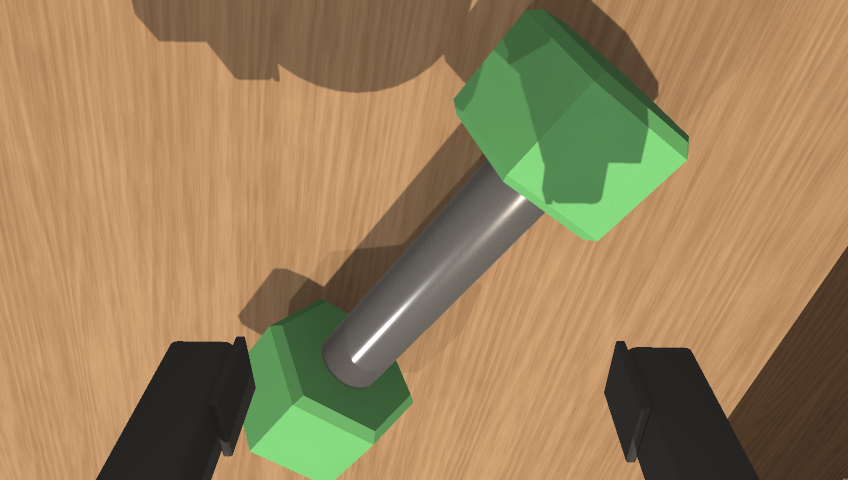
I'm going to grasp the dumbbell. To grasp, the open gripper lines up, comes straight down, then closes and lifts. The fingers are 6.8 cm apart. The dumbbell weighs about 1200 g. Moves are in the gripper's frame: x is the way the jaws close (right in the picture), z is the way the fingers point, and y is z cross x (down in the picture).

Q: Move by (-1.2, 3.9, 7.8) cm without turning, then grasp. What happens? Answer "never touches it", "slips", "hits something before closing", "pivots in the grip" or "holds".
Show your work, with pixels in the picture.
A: Open fingertips: (294, 282) and (495, 284)
Their height above the table: 3.0 cm
Way in: clear.
The fingers overlap it by 1.0 cm from their tips.
They meet a corner or a slope.
That's too steep for friction to hold.
Answer: slips

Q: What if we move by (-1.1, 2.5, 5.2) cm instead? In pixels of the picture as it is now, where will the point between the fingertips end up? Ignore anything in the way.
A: (393, 297)

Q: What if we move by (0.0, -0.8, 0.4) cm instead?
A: (430, 316)

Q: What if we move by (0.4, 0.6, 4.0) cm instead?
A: (446, 268)

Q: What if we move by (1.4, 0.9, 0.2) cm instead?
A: (497, 387)

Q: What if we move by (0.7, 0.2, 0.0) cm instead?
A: (466, 374)

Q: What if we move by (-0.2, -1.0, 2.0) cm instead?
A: (421, 260)

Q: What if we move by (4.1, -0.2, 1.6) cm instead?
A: (624, 303)

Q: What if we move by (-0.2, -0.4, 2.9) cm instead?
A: (421, 262)
